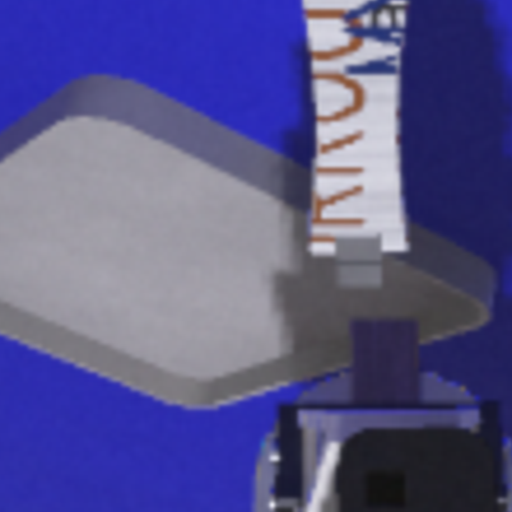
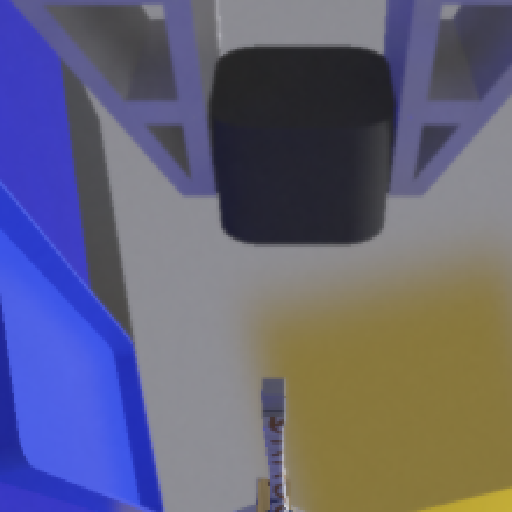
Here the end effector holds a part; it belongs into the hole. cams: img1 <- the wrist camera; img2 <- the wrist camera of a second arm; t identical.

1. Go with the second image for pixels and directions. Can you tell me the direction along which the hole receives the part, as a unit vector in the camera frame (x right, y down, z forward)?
[0.00, -0.67, -0.74]

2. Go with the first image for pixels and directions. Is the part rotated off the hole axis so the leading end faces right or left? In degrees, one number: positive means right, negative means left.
0

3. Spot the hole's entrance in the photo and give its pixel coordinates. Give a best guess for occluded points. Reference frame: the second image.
(285, 183)

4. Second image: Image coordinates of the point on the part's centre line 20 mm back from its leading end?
(276, 450)

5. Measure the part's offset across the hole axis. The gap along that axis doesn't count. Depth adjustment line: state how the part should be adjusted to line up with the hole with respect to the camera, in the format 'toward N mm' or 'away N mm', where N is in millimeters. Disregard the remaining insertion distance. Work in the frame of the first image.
toward 3 mm

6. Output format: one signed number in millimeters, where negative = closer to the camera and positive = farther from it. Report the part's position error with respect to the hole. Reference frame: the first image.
3

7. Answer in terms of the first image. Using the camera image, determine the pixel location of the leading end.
(358, 269)

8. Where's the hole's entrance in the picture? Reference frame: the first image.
(385, 486)

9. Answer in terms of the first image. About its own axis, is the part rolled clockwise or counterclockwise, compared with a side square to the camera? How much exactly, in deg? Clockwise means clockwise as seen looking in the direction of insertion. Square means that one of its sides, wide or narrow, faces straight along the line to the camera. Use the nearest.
Can't tell exactly from this view: somewhere between 13° clockwise and 20° counterclockwise. A closer look or another angle would help.

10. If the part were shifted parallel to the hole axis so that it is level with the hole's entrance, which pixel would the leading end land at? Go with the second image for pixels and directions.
(263, 171)

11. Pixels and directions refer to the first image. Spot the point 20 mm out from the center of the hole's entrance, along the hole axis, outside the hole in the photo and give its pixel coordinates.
(386, 411)

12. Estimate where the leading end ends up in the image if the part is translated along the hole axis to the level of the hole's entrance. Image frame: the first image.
(361, 463)

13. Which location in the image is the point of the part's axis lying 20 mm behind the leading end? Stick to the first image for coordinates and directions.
(357, 150)

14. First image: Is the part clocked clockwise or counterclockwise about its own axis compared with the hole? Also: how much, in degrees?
Hard to tell from this view: probably between 6° clockwise and 24° counterclockwise. A closer look or another angle would help.

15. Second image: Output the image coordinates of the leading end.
(273, 386)

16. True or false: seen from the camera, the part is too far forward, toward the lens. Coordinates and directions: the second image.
False
